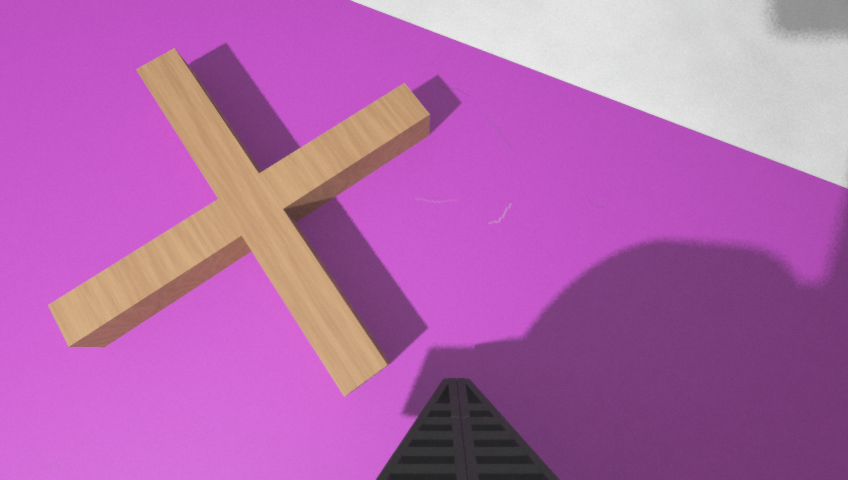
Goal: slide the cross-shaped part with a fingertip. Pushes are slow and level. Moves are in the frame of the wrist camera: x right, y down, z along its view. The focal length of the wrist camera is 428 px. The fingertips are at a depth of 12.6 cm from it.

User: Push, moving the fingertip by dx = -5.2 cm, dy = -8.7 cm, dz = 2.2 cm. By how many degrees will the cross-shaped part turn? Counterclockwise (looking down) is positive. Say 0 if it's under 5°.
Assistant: 25

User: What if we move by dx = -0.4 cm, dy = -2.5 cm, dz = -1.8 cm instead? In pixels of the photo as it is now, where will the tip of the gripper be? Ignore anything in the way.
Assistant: (445, 311)

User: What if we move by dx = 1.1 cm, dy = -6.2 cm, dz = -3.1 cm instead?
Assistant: (517, 157)
